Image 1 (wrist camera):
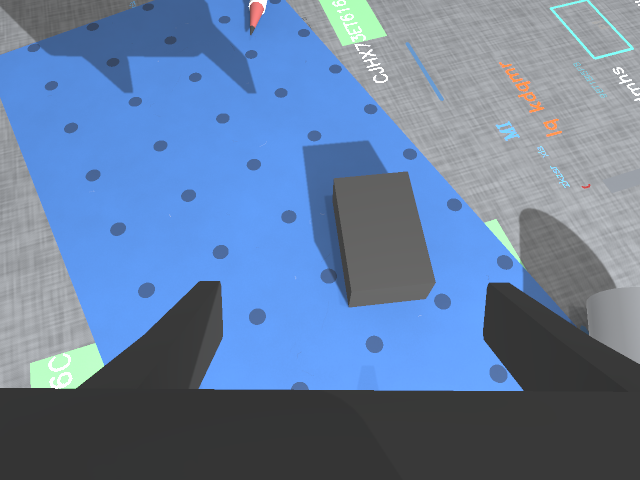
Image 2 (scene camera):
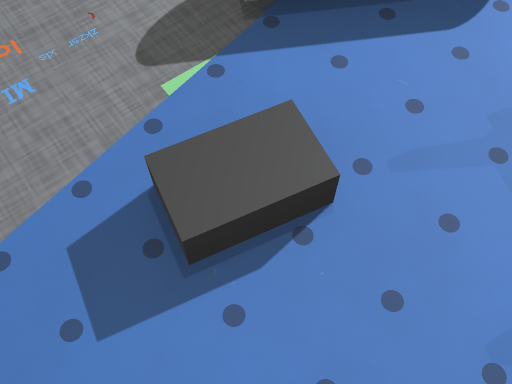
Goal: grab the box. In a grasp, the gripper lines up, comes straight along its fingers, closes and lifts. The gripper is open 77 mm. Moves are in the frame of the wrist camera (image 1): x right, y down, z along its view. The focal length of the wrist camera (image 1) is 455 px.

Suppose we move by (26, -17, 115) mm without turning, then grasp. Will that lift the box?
No.

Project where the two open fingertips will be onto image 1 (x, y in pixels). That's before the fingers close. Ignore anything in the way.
(315, 246) and (456, 247)

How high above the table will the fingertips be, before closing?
31 mm

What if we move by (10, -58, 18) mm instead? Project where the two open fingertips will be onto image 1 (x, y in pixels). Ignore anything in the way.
(264, 126) and (495, 128)

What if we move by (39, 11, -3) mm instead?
(355, 347) and (623, 349)
